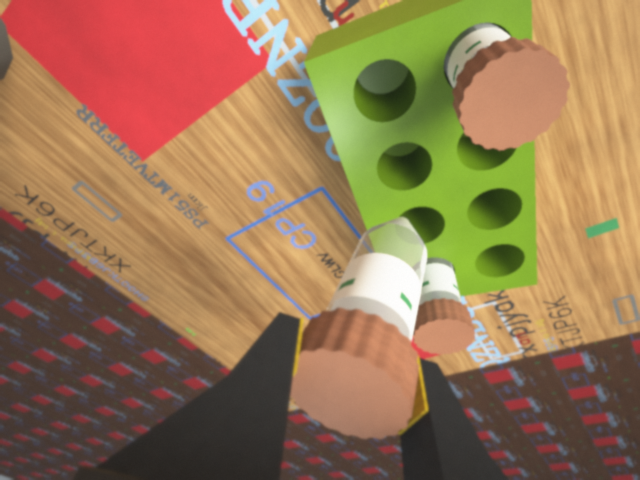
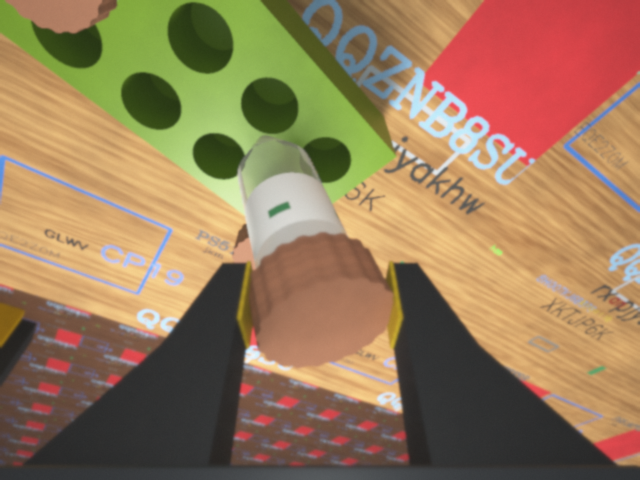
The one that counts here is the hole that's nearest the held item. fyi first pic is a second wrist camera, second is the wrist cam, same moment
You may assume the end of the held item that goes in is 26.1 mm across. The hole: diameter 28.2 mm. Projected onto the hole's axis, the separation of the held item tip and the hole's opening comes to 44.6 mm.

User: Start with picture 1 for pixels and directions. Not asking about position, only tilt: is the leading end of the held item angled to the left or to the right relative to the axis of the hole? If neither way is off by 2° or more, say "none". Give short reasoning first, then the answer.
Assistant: Leading end at (401, 223)
50 mm back along its center line: (376, 297)
If it were straight, that would be at (411, 316)
The difference has a component of 31.5 px to the left
At about 3.09 px/mm, that's 31.5 / 3.09 = 10.2 mm
Its back end leans asin(10.2 / 50) = 12° that way, so its leading end points to the right
So: Right

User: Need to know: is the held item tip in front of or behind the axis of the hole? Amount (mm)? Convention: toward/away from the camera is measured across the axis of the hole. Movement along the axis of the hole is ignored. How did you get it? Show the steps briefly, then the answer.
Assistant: Picture 1: leading end at (401, 223), hole at (404, 167)
Picture 2: leading end at (264, 143), hole at (269, 107)
Let g be the gap along the axis, d the offset away from picture 1's camera, and s the offset to the right in picture 1
s ≈ -4.5 mm
In picture 1 it looks 23.4 mm out along the axis: 0.5 g + 0.87 d + 0.02 s = 23.4
In picture 2 it looks 13.4 mm out along the axis: 0.39 g - 0.53 d + 0.75 s = 13.4
Solving: g = 44.8 mm, d = 1.3 mm
So: Behind, 1.3 mm

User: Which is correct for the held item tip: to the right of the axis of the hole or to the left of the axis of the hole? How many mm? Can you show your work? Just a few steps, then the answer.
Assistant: Leading end at (401, 223), hole at (404, 167)
Gap along the axis ≈ 44.6 mm
Pushed straight in, it lands at (395, 171)
Its miss has a component of 8.8 px to the left
Scale that way ≈ 1.98 px/mm
Offset = 8.8 / 1.98 = 4.4 mm
So: Left, 4.4 mm

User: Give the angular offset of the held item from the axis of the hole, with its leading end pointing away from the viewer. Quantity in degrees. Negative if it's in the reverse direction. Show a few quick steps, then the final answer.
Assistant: Leading end at (401, 223)
50 mm back along its center line: (376, 297)
If it were straight, that would be at (411, 316)
The difference has a component of 17.4 px toward the viewer
At about 1.98 px/mm, that's 17.4 / 1.98 = 8.8 mm
Its back end leans asin(8.8 / 50) = 10° that way, so its leading end points away from the viewer
So: 10

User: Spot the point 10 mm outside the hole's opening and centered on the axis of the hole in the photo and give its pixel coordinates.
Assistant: (405, 177)

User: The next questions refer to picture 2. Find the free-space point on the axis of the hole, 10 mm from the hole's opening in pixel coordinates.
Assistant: (267, 115)

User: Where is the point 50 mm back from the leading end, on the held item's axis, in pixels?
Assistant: (292, 222)

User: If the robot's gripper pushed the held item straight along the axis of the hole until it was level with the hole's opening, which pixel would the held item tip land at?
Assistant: (275, 99)

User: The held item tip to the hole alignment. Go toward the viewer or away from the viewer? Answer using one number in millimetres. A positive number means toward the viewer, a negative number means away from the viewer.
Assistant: -4.4

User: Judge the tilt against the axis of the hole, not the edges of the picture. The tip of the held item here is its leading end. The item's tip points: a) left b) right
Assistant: a

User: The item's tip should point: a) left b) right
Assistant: b
